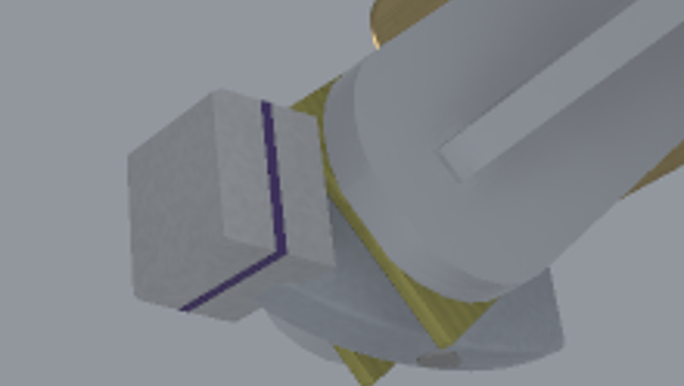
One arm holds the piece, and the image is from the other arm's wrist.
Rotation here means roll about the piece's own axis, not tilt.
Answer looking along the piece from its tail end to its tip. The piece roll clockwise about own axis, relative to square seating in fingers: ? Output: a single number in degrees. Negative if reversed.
-3.9
